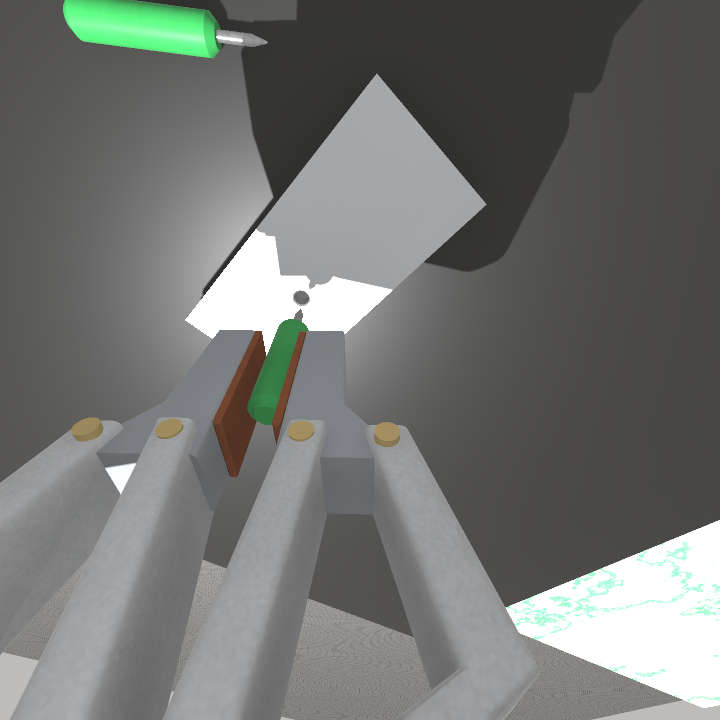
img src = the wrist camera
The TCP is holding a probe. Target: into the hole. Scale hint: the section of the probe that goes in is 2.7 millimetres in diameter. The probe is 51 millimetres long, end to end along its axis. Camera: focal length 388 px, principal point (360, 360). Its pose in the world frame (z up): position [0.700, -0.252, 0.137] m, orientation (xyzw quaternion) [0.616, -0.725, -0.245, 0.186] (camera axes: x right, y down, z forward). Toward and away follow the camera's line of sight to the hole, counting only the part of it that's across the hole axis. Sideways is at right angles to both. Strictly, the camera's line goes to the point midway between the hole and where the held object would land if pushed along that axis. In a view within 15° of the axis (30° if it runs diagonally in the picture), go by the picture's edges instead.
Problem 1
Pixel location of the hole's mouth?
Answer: (301, 298)

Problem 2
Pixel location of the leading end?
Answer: (301, 309)

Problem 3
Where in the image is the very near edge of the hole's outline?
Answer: (303, 292)

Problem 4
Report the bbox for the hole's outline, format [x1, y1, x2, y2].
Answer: [293, 291, 308, 305]

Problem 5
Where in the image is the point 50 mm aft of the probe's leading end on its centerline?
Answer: (267, 413)

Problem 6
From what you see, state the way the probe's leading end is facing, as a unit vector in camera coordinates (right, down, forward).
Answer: [0.03, -0.58, 0.81]

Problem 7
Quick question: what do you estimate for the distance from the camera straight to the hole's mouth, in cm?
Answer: 14.0 cm

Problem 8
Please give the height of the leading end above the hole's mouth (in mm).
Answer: 7.8 mm

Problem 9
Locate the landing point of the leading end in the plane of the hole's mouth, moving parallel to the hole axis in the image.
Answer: (304, 298)

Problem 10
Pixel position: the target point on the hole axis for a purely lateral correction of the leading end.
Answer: (297, 309)

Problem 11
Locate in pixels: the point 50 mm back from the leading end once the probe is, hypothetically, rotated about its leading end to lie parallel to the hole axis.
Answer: (267, 413)

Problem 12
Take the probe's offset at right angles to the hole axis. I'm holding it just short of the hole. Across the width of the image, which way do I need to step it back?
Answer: To the left.

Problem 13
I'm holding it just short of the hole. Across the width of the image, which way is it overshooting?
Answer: To the right.

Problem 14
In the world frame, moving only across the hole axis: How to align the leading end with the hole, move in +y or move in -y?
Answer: +y

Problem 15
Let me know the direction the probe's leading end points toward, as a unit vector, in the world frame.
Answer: [0.00, 0.00, -1.00]

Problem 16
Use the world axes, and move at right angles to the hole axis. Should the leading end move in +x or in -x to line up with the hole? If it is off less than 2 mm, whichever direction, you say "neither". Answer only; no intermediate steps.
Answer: neither

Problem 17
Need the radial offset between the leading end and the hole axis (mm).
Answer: 1.1 mm
